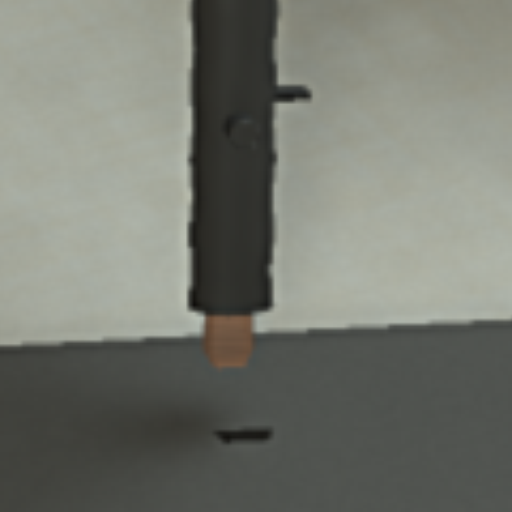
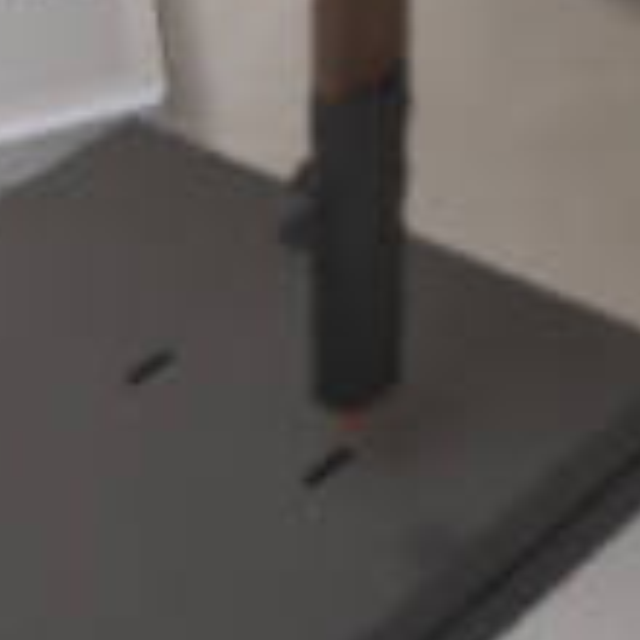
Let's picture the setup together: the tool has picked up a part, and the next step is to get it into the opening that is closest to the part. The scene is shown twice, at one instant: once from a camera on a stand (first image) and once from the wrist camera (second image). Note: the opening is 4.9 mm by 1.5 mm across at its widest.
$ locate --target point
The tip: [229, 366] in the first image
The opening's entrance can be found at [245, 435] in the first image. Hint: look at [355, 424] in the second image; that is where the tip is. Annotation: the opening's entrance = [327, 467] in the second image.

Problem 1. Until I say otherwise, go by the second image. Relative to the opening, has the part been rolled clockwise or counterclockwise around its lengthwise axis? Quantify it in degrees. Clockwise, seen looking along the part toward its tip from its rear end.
Unclear from this view: somewhere between 11 degrees clockwise and 16 degrees counterclockwise. I'd look again from closer, or from another side.
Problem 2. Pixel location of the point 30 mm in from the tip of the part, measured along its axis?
[359, 98]
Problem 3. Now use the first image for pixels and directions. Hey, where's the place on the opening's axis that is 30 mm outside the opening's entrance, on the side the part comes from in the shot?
[267, 122]
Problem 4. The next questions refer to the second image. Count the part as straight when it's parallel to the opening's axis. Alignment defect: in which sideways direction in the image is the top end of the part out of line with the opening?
Right
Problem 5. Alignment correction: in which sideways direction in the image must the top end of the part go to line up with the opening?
Left
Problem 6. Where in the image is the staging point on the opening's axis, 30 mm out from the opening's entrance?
[230, 100]
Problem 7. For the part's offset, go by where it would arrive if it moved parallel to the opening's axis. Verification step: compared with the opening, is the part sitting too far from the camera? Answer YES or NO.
NO
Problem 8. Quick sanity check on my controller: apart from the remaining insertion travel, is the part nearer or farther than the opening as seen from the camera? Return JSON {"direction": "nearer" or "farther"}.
{"direction": "nearer"}
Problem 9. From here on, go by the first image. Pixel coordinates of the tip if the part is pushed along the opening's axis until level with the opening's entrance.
[226, 411]
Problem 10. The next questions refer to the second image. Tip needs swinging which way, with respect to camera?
Toward the camera.
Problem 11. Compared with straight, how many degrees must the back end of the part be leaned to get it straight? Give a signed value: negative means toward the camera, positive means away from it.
+15°
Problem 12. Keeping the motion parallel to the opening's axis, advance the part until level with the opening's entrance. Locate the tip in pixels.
[368, 476]
